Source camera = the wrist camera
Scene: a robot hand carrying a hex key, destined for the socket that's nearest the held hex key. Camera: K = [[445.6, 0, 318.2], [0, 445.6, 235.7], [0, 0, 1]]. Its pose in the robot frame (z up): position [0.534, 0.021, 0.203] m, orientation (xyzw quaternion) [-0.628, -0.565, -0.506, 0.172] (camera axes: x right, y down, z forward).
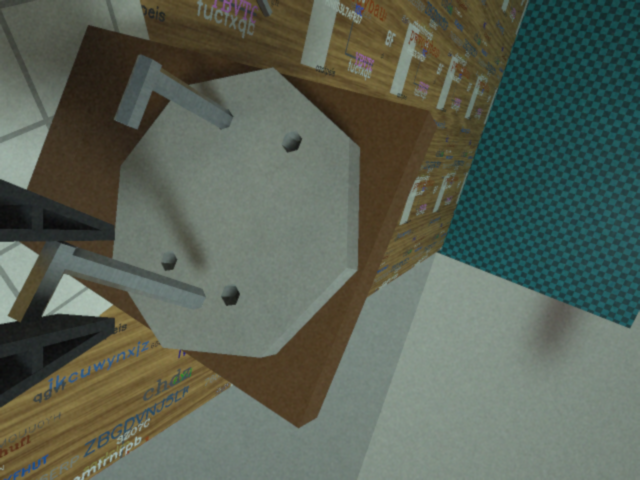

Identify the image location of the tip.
(198, 299)

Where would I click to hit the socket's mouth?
(230, 295)

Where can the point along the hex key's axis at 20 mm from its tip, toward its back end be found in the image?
(140, 281)

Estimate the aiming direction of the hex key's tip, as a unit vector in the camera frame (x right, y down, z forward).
[0.53, 0.34, 0.78]

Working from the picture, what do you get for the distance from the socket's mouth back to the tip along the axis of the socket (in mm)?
10.6 mm

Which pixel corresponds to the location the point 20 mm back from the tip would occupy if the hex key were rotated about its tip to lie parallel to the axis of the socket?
(146, 299)

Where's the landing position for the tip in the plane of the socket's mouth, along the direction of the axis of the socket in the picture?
(221, 299)

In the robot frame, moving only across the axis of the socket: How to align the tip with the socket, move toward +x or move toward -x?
-x

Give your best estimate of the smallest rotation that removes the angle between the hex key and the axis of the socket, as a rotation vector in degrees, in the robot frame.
[-12, 6, 8]

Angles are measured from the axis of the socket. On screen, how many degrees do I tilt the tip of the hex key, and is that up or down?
13°, up

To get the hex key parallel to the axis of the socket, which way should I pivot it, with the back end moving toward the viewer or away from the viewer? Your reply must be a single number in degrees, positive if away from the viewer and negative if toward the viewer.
-9

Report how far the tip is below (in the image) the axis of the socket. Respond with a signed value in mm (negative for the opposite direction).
+1.3

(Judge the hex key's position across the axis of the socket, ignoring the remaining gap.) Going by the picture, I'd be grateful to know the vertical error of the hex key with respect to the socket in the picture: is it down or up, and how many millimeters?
Down, 1.3 mm

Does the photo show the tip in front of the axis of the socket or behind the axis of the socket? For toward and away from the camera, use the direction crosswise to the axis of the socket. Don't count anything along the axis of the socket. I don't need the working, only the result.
Behind

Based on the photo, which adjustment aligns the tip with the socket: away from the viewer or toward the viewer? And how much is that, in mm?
Toward, 3.4 mm

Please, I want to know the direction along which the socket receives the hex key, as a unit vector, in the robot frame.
[0.45, 0.89, 0.00]
